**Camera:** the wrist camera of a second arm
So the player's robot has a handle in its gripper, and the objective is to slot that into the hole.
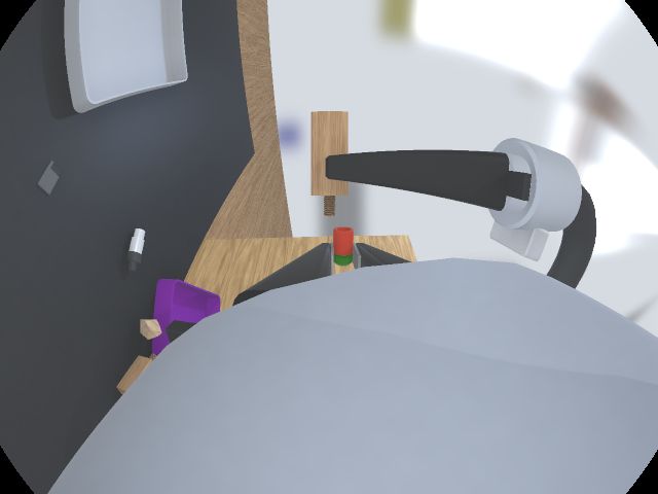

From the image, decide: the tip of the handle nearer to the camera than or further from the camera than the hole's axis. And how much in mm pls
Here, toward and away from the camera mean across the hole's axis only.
Can't tell exactly from this view: probably between 4 mm further and 15 mm further. A closer look or another angle would help.
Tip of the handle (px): (329, 215)
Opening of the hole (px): (343, 229)
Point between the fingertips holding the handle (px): (326, 167)
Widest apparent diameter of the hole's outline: 14 px
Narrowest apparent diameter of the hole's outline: 4 px
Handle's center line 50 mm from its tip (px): (329, 140)
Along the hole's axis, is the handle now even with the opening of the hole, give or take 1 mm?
No
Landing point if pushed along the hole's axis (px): (329, 226)
